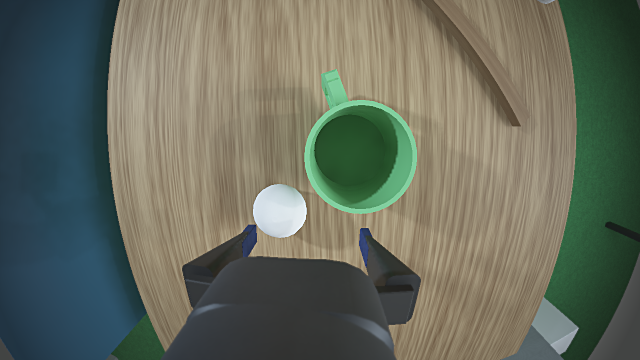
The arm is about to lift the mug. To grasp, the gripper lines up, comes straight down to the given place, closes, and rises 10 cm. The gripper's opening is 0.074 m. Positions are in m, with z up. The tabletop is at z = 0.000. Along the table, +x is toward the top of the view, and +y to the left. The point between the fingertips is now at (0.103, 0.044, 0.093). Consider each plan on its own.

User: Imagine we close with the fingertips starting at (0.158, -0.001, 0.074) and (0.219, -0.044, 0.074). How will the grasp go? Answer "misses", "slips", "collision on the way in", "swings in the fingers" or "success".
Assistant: success

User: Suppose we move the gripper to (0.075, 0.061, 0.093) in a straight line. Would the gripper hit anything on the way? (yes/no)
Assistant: no

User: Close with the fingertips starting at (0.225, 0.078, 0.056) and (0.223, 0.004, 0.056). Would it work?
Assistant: No

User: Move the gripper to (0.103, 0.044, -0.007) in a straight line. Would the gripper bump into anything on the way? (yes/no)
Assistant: yes

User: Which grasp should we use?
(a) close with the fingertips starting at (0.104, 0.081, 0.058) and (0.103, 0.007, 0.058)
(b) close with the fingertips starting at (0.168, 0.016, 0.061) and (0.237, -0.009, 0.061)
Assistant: (b)

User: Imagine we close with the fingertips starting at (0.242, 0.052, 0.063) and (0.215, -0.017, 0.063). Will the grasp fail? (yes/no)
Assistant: yes

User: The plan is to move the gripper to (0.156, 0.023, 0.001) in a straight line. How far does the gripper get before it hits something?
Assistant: About 0.018 m

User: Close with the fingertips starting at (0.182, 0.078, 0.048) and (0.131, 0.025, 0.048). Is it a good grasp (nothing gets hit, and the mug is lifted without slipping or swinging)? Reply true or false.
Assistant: false

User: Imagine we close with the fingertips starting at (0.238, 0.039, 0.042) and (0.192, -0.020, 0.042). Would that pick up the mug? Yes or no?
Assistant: No

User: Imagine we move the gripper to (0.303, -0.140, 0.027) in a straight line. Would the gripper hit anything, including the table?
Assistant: Yes
